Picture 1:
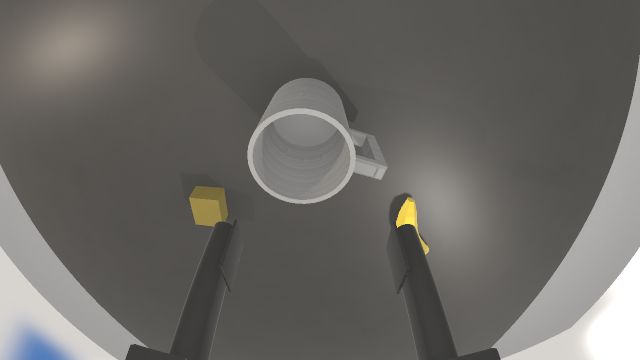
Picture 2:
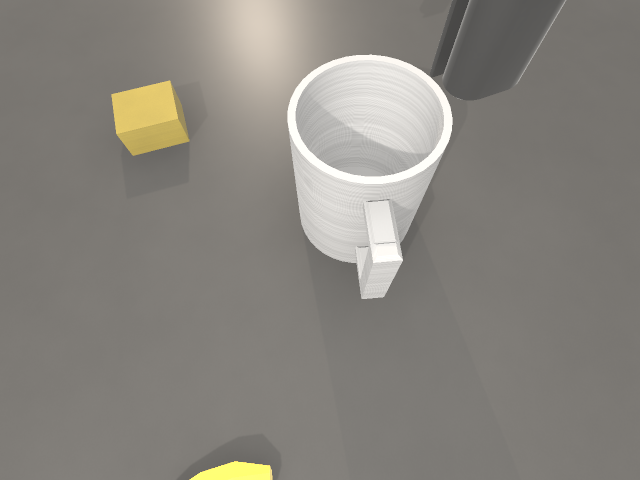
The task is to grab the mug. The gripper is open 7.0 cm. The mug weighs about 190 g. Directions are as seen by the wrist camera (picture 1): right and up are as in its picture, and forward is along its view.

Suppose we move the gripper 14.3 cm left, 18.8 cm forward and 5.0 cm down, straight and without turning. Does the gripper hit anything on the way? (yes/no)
no
